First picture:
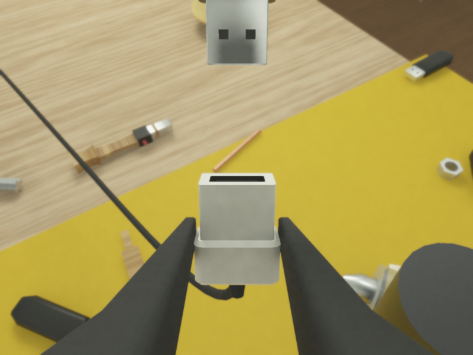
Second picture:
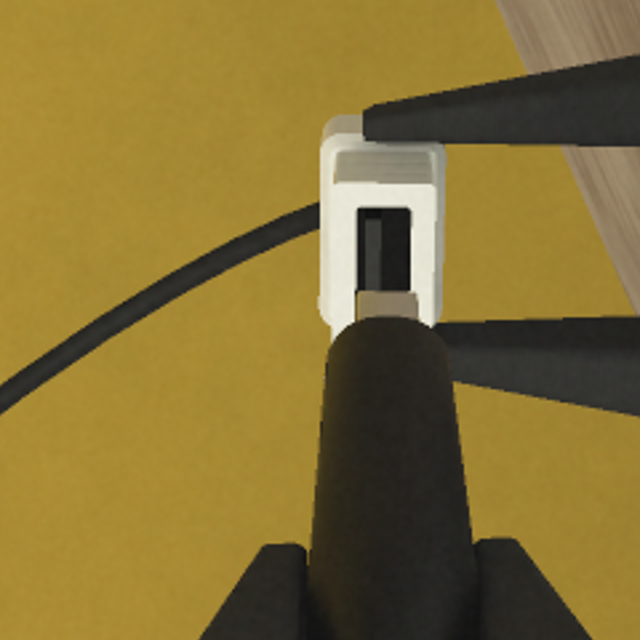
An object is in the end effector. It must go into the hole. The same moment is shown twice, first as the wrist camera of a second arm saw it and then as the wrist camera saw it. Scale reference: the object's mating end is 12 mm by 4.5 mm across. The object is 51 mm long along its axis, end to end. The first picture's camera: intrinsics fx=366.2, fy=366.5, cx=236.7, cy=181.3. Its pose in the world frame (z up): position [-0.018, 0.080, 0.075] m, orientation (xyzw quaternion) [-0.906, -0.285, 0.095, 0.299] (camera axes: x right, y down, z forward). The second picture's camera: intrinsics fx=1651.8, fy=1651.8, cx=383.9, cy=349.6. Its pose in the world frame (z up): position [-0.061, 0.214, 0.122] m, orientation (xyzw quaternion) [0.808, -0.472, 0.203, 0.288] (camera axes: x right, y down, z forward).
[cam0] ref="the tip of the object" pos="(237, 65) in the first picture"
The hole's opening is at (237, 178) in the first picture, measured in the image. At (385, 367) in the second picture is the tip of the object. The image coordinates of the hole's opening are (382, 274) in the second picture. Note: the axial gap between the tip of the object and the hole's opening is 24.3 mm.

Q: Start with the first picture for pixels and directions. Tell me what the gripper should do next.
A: It's lined up and straight, so guide it straight in.
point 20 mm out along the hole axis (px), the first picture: (237, 86)
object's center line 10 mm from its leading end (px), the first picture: (237, 11)
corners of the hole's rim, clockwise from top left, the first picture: (210, 175), (263, 175), (265, 181), (208, 181)
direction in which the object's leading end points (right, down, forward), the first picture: [0.00, 0.96, 0.29]
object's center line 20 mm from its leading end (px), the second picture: (387, 473)
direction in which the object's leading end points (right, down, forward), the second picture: [-0.01, -0.33, 0.94]
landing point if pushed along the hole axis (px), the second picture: (383, 274)
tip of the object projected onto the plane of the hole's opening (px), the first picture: (237, 178)
